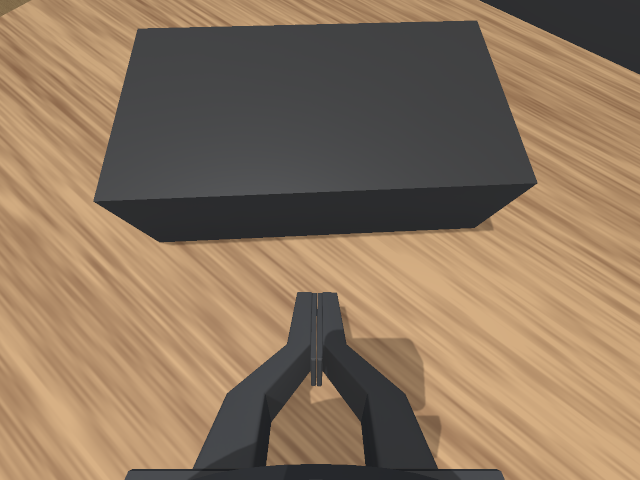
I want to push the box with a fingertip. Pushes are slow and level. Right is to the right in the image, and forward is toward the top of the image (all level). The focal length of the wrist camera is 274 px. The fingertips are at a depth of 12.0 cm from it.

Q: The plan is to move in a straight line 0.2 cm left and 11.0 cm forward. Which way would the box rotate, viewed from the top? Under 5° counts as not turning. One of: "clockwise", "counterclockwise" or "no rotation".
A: no rotation
